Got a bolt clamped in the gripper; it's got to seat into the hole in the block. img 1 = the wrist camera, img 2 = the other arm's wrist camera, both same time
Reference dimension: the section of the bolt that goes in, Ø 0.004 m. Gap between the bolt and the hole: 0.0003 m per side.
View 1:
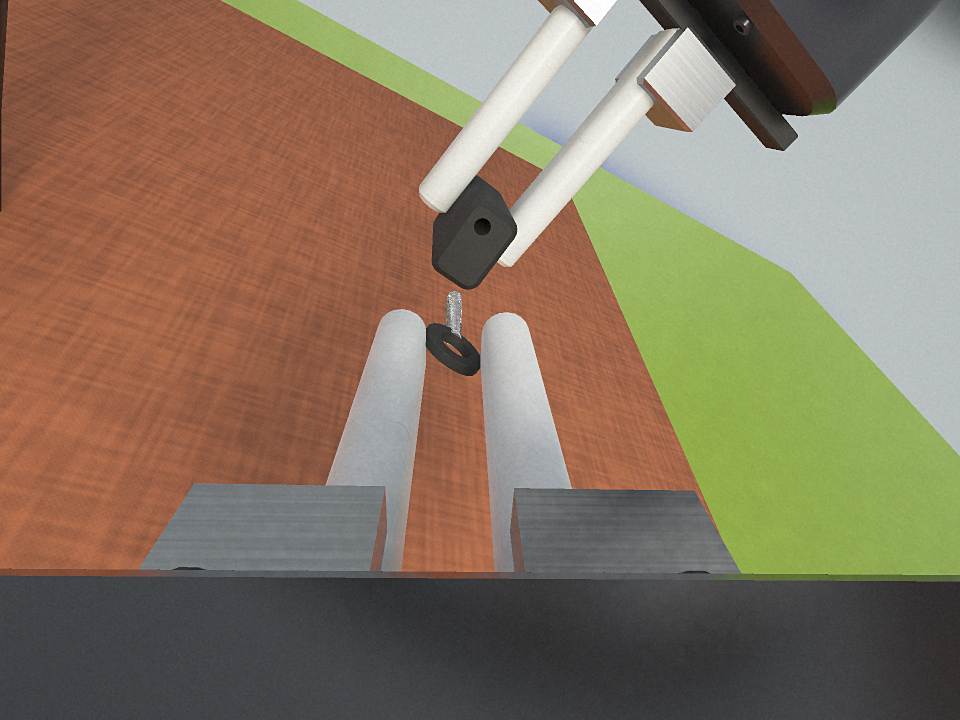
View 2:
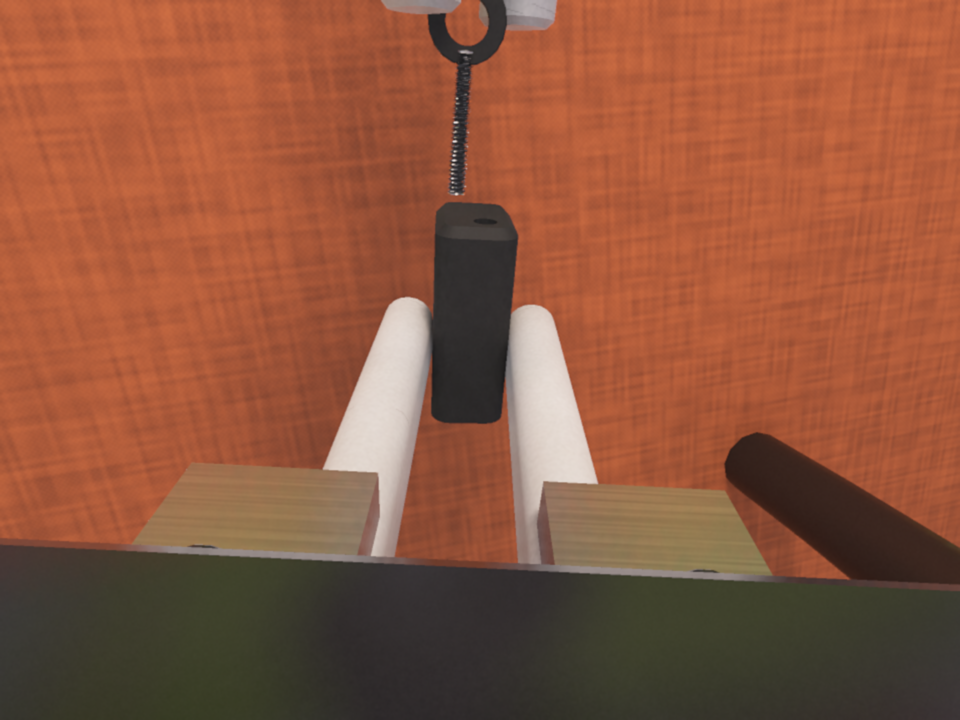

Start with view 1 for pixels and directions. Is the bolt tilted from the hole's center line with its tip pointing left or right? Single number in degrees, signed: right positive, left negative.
2

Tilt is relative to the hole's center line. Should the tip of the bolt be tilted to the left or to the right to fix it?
The tip should be tilted to the left.

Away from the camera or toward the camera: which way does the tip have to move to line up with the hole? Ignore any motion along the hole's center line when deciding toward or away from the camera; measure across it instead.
Toward

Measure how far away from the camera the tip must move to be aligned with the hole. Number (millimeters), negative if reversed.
-18.0
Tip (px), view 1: (454, 297)
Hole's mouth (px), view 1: (482, 226)
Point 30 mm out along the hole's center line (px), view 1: (492, 260)
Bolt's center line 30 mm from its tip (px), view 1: (453, 344)
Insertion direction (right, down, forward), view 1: [-0.07, -0.46, 0.88]
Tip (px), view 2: (456, 194)
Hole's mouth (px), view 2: (485, 221)
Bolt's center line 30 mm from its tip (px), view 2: (466, 34)
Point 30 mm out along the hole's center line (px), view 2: (497, 35)
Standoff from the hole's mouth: 0.7 mm
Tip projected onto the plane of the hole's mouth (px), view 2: (455, 197)
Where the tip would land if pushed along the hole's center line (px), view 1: (454, 296)
